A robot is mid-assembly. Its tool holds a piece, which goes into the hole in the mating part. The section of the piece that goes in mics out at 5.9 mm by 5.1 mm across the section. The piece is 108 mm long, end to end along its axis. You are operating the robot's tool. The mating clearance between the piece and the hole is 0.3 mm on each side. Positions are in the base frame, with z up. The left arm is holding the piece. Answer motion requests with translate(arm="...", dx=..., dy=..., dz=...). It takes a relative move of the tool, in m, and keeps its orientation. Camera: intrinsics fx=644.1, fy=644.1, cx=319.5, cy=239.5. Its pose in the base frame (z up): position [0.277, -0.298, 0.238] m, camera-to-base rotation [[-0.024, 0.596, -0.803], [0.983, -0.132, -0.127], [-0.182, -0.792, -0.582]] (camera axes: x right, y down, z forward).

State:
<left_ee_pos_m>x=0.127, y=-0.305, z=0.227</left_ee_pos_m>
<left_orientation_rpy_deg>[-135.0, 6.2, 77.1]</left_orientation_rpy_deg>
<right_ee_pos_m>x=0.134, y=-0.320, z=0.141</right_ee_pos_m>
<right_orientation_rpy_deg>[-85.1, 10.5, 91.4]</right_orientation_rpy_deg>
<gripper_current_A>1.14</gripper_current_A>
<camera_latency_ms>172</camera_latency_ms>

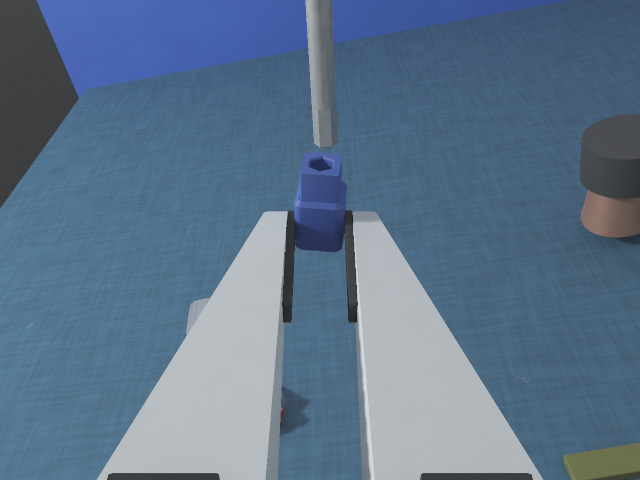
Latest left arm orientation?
[-135.0, 6.2, 77.1]
